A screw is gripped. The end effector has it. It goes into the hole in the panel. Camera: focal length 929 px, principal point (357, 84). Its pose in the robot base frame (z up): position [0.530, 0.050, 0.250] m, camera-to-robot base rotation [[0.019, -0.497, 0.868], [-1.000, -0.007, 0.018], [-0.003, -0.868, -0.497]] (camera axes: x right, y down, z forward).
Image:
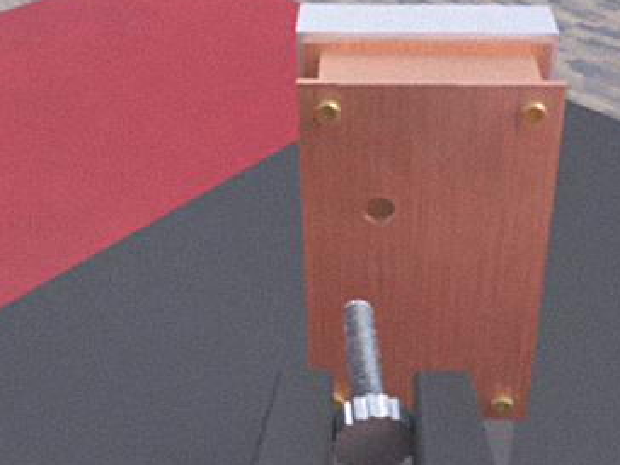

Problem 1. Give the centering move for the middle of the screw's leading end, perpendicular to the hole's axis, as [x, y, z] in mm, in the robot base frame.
[0.0, -3.7, -1.1]
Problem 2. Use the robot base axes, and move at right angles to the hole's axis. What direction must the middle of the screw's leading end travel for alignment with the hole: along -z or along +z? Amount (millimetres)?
-z, 1.1 mm
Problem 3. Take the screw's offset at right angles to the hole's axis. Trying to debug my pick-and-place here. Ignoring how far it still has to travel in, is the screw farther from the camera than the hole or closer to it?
Closer
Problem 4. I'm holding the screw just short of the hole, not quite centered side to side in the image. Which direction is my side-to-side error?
Leftward.
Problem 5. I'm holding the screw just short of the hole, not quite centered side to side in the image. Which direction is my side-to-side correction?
Rightward.
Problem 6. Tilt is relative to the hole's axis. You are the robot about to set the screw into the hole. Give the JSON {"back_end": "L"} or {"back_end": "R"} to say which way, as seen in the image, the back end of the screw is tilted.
{"back_end": "R"}
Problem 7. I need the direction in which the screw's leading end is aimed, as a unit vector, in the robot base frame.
[0.99, 0.11, 0.00]
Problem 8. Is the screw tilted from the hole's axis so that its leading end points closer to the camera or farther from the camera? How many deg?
0.0 degrees
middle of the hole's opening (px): (379, 211)
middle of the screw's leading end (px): (357, 311)
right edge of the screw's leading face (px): (371, 310)
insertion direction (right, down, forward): [0.02, -0.50, 0.87]
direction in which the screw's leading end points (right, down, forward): [-0.09, -0.49, 0.86]
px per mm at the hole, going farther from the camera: 4.2
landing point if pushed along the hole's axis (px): (360, 206)
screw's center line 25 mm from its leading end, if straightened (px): (353, 436)
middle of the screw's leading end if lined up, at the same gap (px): (379, 316)
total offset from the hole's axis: 3.9 mm
